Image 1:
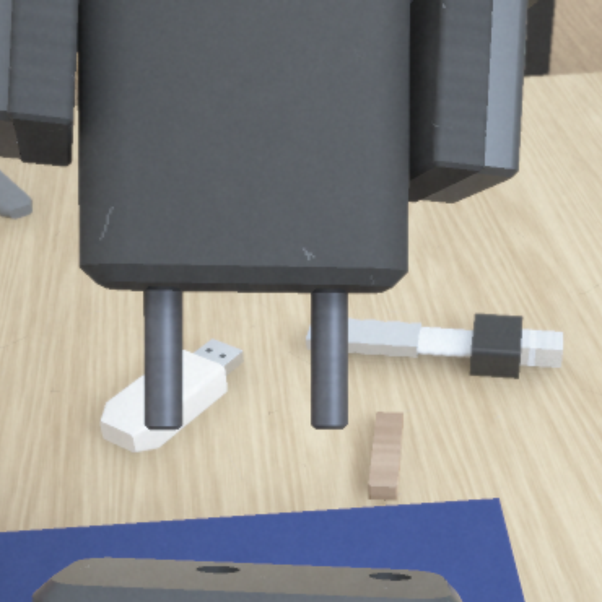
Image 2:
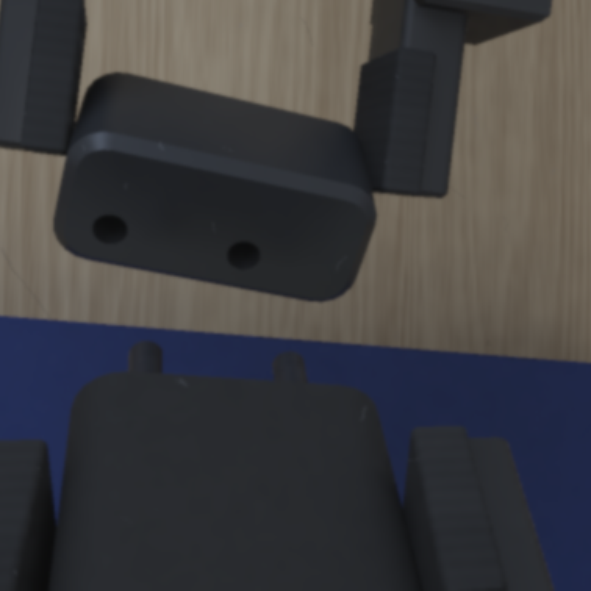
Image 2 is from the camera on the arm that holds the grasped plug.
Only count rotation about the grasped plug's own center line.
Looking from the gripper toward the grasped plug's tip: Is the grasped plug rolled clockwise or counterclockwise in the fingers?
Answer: Clockwise
